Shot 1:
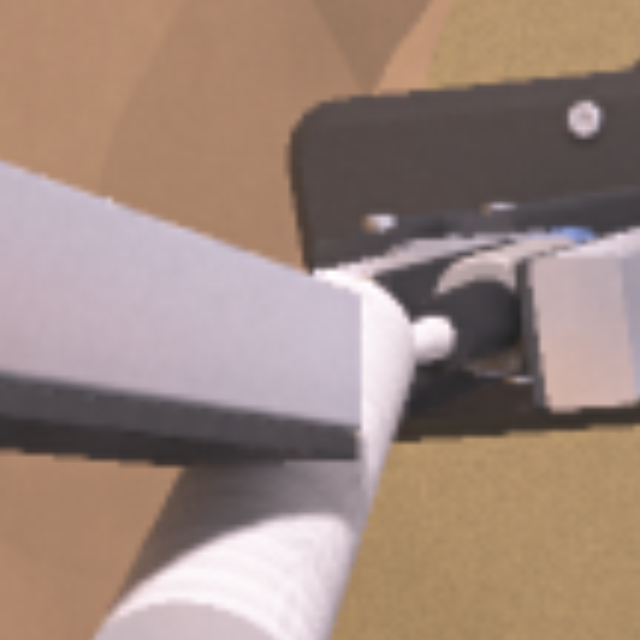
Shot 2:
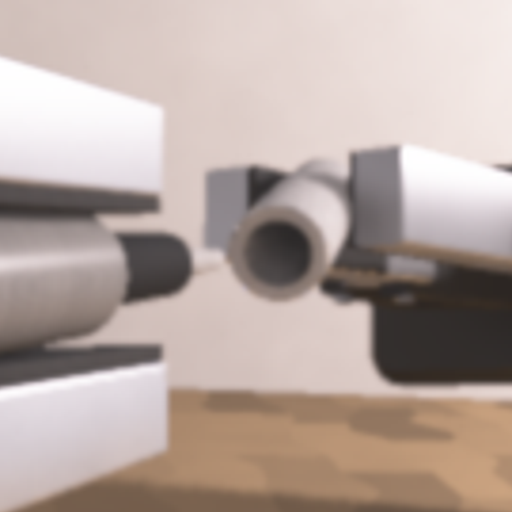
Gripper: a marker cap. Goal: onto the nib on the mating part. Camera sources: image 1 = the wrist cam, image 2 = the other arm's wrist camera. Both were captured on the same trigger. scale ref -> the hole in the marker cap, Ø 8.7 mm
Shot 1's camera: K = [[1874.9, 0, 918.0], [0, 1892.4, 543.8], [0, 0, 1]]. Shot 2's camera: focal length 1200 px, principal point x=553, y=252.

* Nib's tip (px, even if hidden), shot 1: x=392, y=353
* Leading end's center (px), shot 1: x=338, y=344
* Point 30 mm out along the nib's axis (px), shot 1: x=243, y=412
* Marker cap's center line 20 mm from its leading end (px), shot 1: x=292, y=456
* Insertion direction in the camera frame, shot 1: [0.09, -0.24, 0.97]
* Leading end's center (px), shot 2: x=278, y=253
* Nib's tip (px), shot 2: x=215, y=259
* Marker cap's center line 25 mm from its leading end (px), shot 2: x=304, y=220
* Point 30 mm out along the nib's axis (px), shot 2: x=320, y=249
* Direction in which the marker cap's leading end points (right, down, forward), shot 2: [0.08, 0.19, -0.98]
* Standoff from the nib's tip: 11.7 mm
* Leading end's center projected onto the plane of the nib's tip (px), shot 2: x=233, y=258
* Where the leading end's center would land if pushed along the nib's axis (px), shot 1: x=389, y=326

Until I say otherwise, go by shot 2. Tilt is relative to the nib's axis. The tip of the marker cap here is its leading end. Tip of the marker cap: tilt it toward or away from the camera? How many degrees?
Away, 16°

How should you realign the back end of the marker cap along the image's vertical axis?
Tilt it down

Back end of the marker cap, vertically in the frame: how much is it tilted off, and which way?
10°, up

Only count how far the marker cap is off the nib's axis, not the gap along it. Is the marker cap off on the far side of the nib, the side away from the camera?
No

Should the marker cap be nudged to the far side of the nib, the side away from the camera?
Yes

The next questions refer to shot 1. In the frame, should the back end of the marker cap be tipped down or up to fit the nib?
up

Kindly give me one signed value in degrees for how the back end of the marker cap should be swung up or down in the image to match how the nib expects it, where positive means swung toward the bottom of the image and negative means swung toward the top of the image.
-19°

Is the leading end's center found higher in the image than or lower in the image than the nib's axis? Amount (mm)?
2.2 mm higher

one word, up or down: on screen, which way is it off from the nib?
up
